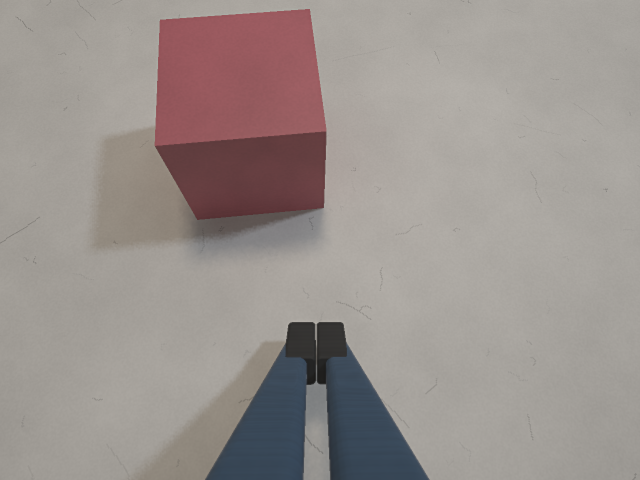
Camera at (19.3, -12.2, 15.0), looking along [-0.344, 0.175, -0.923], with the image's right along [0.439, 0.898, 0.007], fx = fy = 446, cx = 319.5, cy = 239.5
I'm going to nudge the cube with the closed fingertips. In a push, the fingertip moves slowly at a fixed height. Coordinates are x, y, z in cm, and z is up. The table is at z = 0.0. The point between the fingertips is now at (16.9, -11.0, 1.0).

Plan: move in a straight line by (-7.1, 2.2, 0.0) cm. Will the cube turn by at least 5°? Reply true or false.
true

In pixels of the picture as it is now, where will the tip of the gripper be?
(286, 137)

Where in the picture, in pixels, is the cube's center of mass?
(249, 122)
